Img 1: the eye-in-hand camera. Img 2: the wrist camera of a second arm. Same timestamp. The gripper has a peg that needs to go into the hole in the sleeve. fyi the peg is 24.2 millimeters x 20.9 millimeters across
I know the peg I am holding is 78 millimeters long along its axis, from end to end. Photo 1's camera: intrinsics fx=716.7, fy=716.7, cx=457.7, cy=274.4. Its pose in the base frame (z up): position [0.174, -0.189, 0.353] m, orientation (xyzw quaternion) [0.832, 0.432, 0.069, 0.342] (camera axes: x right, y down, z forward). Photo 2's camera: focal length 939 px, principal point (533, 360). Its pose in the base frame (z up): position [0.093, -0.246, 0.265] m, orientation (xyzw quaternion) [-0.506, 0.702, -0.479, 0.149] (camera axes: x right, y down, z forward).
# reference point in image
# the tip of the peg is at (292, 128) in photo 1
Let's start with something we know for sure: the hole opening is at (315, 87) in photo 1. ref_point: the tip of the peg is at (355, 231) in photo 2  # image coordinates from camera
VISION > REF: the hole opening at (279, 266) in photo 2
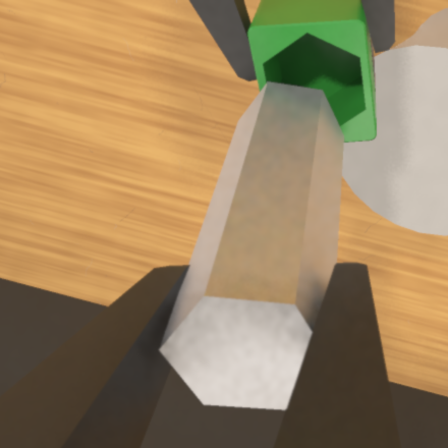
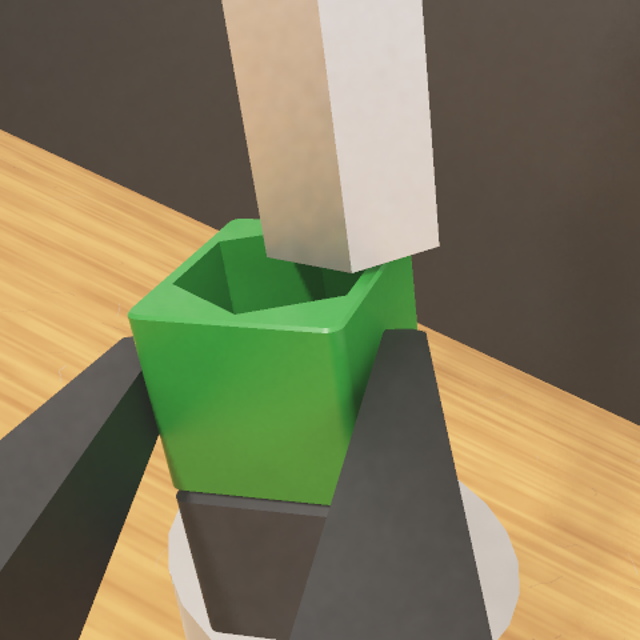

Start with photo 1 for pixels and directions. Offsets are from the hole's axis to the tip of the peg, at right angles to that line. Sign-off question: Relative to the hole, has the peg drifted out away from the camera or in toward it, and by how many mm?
Out away from the camera, 11 mm
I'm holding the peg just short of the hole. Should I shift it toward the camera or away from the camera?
I should shift it toward the camera.
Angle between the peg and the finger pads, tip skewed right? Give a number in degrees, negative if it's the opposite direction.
-7
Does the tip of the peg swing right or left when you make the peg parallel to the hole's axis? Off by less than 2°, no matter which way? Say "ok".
ok
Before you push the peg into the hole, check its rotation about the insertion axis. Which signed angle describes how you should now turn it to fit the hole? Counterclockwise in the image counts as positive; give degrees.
-17°
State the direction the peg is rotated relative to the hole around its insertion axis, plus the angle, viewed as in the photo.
counterclockwise, 17°
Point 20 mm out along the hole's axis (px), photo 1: (310, 124)
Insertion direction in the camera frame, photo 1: [-0.11, -0.59, 0.80]
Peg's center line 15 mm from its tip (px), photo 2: (341, 116)
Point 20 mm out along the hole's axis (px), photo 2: (251, 102)
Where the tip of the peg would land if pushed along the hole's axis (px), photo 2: (356, 239)
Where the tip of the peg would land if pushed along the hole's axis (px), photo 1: (292, 126)
